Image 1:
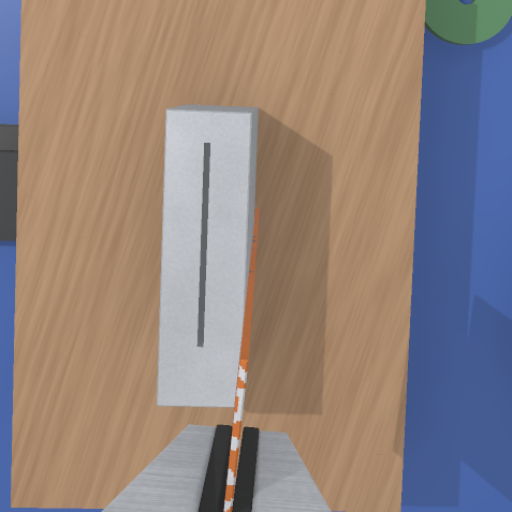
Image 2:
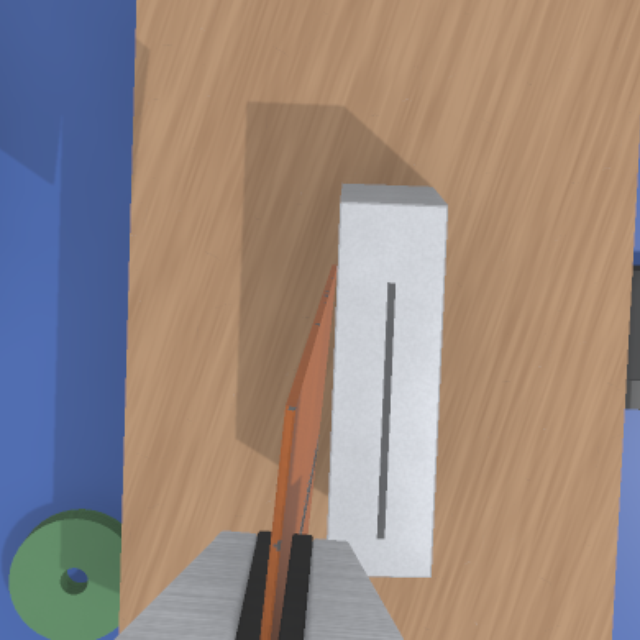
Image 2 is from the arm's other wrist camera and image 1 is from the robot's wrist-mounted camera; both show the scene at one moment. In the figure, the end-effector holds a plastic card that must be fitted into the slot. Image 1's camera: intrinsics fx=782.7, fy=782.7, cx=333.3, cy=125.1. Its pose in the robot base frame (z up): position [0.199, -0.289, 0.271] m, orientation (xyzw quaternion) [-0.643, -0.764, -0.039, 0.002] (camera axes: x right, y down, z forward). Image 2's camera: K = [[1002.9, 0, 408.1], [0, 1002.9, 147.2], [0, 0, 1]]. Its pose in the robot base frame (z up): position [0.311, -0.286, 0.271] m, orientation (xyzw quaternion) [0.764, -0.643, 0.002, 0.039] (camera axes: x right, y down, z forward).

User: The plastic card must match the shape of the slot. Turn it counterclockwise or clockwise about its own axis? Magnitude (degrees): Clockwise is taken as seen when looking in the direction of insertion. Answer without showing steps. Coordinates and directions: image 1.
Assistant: Counterclockwise, 4°
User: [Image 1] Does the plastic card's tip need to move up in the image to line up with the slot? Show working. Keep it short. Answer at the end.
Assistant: Tip at (244, 328), slot at (203, 245)
Gap along the axis ≈ 36.9 mm
Pushed straight in, it lands at (252, 285)
Its miss has a component of 40.0 px down in the image
Scale that way ≈ 3.71 px/mm
Offset = 40.0 / 3.71 = 10.8 mm
Answer: Yes
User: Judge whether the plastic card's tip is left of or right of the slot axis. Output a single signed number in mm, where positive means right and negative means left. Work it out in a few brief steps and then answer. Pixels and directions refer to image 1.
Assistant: Tip at (244, 328), slot at (203, 245)
Gap along the axis ≈ 36.9 mm
Pushed straight in, it lands at (252, 285)
Its miss has a component of 48.8 px right
Scale that way ≈ 3.78 px/mm
Offset = 48.8 / 3.78 = 12.9 mm
Answer: 12.9
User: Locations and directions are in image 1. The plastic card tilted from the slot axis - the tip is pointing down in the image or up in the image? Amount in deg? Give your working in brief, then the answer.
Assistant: Tip at (244, 328)
50 mm back along its center line: (234, 438)
If it were straight, that would be at (225, 429)
The difference has a component of 9.6 px down in the image
At about 6.23 px/mm, that's 9.6 / 6.23 = 1.5 mm
Its rear end leans asin(1.5 / 50) = 2° that way, so its tip points up in the image
Answer: Up, 2°
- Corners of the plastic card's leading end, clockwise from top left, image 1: (255, 214), (259, 214), (234, 440), (230, 439)
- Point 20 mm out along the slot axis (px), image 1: (194, 263)
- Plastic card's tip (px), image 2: (317, 419)
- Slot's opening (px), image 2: (386, 411)
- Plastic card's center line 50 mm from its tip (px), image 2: (292, 541)
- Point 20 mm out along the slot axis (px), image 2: (389, 445)
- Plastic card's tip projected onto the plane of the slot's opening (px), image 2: (324, 362)
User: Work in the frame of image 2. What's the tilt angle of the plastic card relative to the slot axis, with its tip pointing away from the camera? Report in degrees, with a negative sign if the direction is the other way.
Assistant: 2
